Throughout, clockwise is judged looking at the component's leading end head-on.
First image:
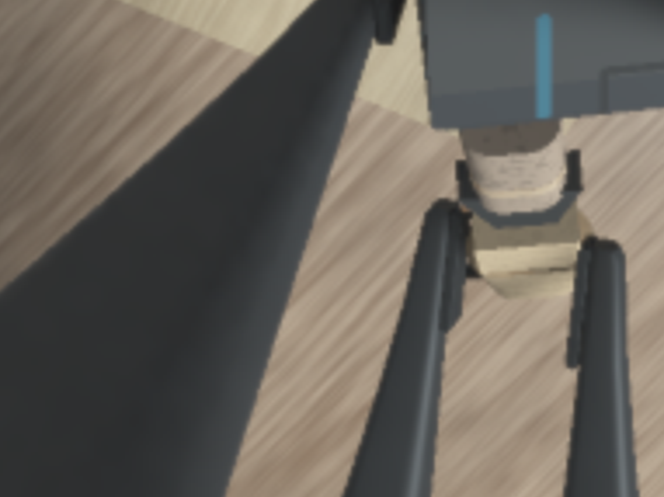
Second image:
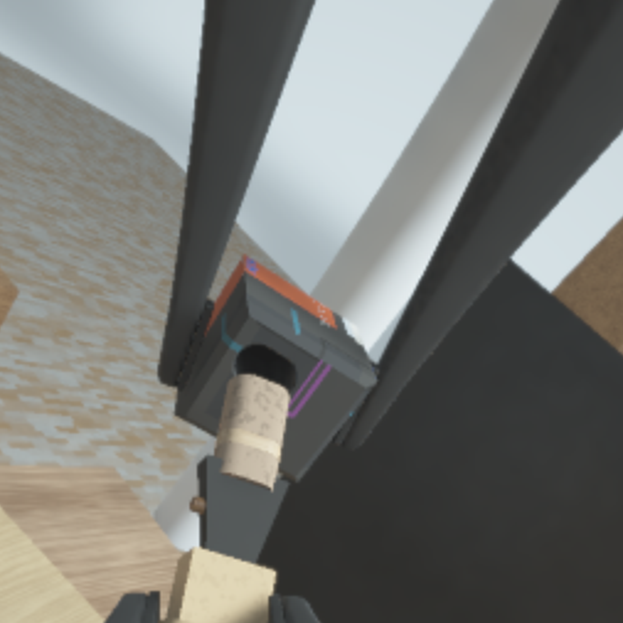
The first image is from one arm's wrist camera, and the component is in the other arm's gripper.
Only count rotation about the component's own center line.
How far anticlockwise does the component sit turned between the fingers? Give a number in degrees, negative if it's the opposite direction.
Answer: 21
